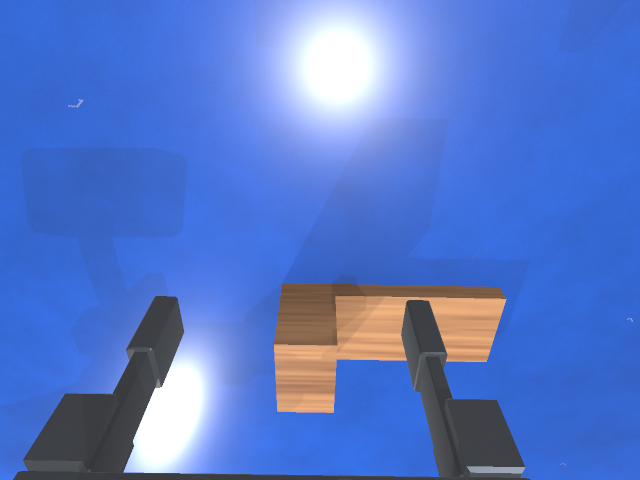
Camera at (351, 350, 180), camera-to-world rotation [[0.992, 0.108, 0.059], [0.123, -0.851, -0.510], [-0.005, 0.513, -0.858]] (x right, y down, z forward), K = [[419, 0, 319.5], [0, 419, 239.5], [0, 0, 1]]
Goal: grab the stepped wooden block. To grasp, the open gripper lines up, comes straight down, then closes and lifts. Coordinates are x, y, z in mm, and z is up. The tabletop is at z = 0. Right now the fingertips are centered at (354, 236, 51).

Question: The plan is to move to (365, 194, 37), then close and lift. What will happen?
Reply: It's held firmly, and lifts cleanly.

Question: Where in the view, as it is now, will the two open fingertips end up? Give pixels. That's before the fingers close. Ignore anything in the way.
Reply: (216, 363) and (401, 365)

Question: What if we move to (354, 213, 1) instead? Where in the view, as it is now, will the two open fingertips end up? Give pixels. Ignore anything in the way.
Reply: (210, 285) and (378, 287)

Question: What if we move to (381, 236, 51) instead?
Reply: (248, 321) and (467, 324)

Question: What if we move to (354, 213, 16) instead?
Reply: (203, 302) and (381, 305)

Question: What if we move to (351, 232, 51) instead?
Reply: (175, 320) and (395, 324)

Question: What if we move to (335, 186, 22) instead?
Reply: (165, 346) and (337, 349)

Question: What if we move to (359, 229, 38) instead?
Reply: (202, 307) and (406, 310)

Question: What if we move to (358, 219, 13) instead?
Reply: (213, 290) and (392, 293)

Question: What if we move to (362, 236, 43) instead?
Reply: (206, 304) and (419, 307)
